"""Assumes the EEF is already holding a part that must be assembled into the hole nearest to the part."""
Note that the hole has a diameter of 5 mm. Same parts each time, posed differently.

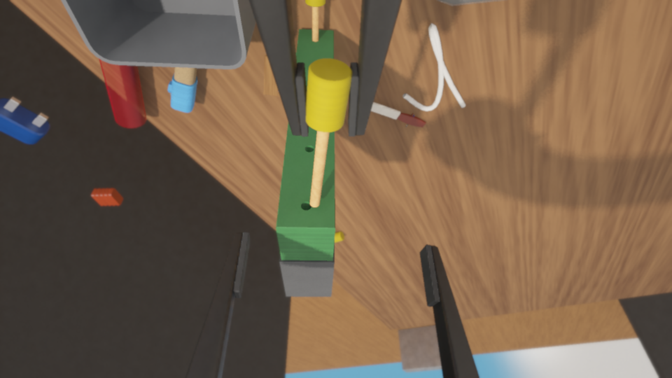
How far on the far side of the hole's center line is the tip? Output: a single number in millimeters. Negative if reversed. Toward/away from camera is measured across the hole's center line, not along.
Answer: 0
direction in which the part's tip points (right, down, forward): [-0.12, 0.64, 0.76]

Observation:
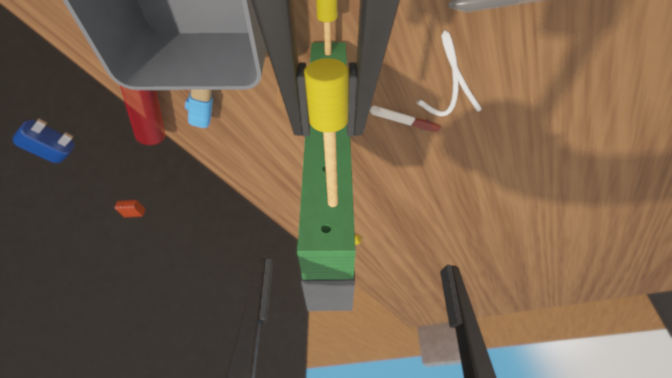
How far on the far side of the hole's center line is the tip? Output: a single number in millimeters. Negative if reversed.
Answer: 7
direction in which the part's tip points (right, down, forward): [0.02, 0.63, 0.77]
